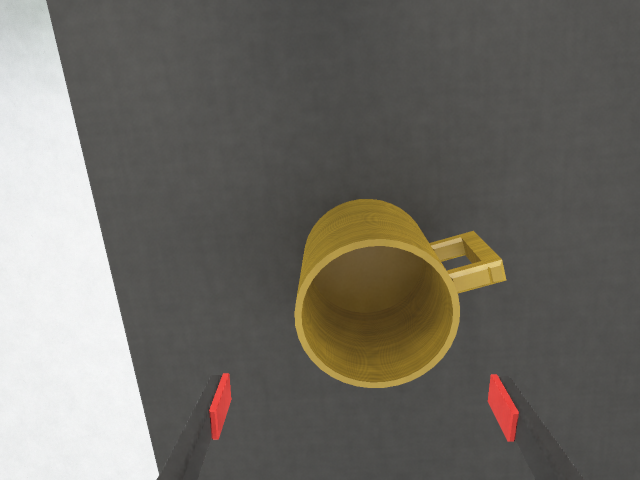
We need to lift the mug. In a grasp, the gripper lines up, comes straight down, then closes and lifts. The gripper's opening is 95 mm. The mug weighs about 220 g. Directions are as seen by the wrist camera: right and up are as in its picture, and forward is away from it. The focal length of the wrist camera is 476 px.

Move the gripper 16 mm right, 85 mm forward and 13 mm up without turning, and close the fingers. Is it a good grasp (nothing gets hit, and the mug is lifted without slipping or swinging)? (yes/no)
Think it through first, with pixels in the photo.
Open fingertips: [289, 314] and [463, 315]
Their height above the table: 65 mm
Way in: clear.
The fingers overlap it by 20 mm from their tips.
Width at the pads: 81 mm
Once gripped, the pads press on it about 10° from head-on.
Weight: about 220 g
Center of mass: [378, 276], 13 mm horizontally from the middle of where it's gripped
The pads can hold that.
Answer: yes

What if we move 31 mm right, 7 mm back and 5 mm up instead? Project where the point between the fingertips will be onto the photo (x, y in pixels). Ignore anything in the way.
[449, 380]

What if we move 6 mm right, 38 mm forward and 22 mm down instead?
[366, 409]

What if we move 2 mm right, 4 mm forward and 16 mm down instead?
[362, 424]

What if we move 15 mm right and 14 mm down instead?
[398, 424]

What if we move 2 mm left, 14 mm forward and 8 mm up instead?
[352, 356]

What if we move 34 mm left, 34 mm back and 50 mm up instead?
[254, 253]

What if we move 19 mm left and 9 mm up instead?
[306, 361]
